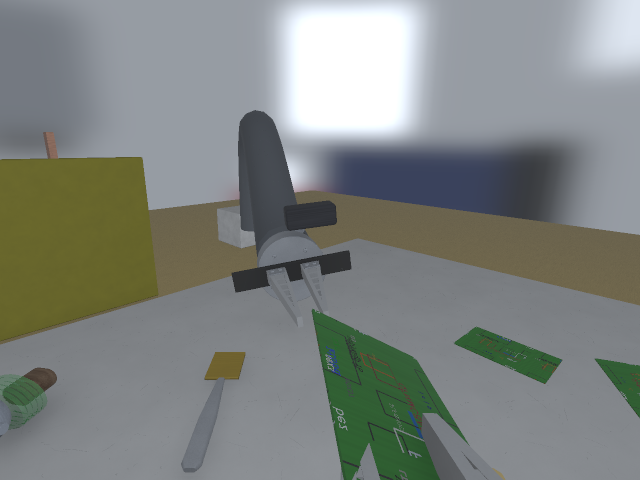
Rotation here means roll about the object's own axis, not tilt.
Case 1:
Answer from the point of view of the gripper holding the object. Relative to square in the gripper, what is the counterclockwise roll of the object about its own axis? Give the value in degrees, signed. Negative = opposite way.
-28

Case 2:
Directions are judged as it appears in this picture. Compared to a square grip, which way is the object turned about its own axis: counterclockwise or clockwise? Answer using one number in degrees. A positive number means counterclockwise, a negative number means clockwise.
-28

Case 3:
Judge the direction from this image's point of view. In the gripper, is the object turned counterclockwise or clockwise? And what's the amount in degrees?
28 degrees clockwise

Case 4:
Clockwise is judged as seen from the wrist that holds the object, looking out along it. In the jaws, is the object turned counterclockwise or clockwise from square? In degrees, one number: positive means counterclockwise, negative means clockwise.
-28
